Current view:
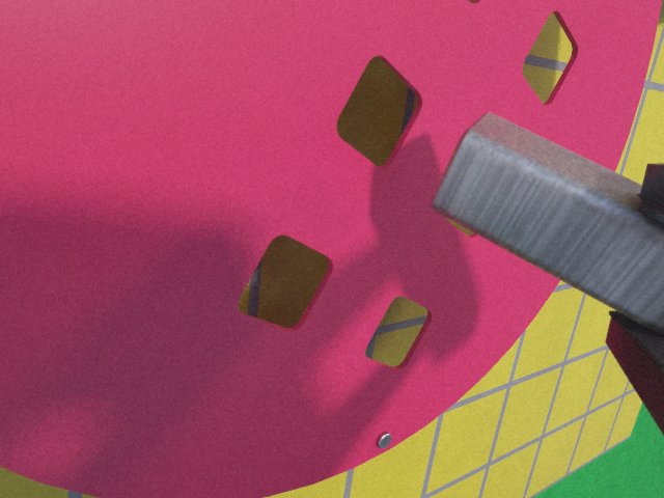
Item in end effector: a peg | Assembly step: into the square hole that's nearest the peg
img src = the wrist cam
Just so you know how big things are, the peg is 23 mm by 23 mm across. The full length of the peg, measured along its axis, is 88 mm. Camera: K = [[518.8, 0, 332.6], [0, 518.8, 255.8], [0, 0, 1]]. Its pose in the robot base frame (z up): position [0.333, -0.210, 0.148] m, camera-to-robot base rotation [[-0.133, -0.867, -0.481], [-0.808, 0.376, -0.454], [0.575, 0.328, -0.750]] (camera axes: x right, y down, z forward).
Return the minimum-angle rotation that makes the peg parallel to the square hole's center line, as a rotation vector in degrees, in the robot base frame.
[-23, 26, 0]
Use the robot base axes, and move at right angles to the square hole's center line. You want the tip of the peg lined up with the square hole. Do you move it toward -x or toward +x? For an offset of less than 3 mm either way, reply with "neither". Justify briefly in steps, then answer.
Move toward the bottom of the picture ≈ -6.8 mm, along [-0.91, 0.41, 0.00]
Move further from the camera ≈ -11.3 mm, along [-0.41, -0.91, 0.00]
x: -6.8 × -0.91 + -11.3 × -0.41 = 10.8 mm
Final answer: +x
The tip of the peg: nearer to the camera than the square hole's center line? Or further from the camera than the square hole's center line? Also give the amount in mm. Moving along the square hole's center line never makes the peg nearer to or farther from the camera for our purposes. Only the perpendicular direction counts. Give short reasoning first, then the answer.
Tip at (456, 158), square hole at (381, 114)
Gap along the axis ≈ 19.3 mm
Pushed straight in, it lands at (405, 146)
Its miss has a component of 30.4 px further from the camera
Scale that way ≈ 2.7 px/mm
Offset = 30.4 / 2.7 = 11.3 mm
Final answer: further, 11.3 mm
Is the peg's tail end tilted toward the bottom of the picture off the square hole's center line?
yes
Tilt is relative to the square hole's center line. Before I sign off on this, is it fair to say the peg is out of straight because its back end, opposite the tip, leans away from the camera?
Yes
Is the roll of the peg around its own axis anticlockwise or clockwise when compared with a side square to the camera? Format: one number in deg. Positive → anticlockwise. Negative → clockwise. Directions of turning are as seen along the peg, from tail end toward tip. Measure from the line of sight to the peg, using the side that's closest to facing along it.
23
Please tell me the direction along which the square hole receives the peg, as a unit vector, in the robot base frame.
[0.00, 0.00, -1.00]
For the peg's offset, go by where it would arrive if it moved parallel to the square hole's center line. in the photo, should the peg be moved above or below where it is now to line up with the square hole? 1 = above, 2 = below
1
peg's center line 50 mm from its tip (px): (649, 257)
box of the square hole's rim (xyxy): [331, 48, 426, 173]
